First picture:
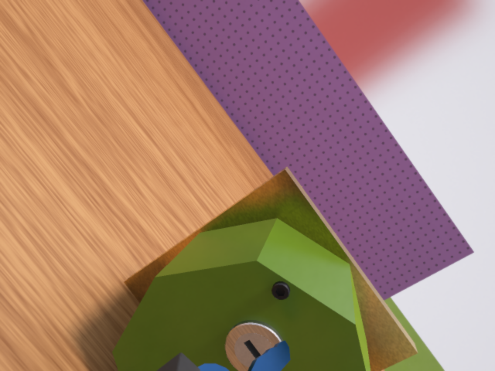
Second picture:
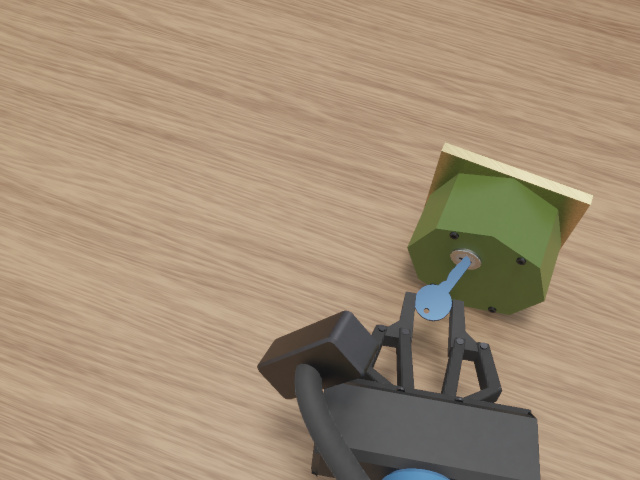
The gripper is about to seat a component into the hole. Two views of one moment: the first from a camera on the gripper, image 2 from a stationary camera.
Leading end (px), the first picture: [284, 344]
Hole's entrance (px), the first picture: [253, 351]
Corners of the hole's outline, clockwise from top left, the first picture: [243, 342], [249, 339], [264, 359], [258, 362]
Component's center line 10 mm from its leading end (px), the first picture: [271, 358]
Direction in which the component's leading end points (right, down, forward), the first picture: [0.52, -0.10, 0.85]
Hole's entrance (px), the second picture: [465, 260]
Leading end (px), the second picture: [467, 257]
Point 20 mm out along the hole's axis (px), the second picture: [456, 283]
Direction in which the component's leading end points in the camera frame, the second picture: [0.63, -0.74, 0.24]
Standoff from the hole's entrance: 6.6 mm
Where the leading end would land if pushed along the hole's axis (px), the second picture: [470, 250]
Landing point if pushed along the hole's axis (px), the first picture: [287, 333]
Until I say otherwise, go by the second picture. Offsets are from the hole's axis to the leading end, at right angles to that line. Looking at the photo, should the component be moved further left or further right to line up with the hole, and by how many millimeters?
Further left, 0.8 mm
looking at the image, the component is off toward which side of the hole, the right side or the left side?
the right side
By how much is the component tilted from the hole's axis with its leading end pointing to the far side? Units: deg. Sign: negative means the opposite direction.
-12.1
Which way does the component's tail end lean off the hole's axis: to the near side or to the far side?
Far side
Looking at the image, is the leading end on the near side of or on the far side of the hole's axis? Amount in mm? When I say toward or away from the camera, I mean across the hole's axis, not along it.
14.6 mm to the near side
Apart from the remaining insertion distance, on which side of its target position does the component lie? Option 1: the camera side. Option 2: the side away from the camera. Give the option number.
1
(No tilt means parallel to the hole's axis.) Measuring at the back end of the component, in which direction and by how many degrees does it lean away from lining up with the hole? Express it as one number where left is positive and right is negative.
+15.6°
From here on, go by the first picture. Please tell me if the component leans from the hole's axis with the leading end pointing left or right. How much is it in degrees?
19.7° right
